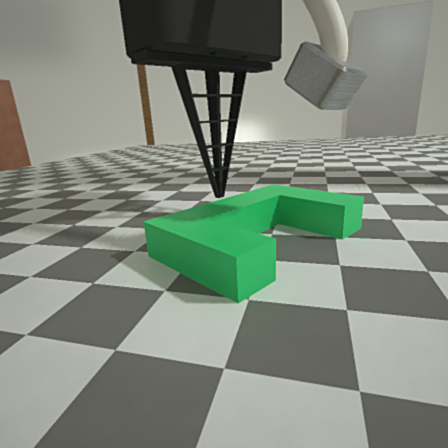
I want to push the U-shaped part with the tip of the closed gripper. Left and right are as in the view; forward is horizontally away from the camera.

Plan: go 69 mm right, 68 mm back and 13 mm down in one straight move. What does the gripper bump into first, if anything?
The U-shaped part
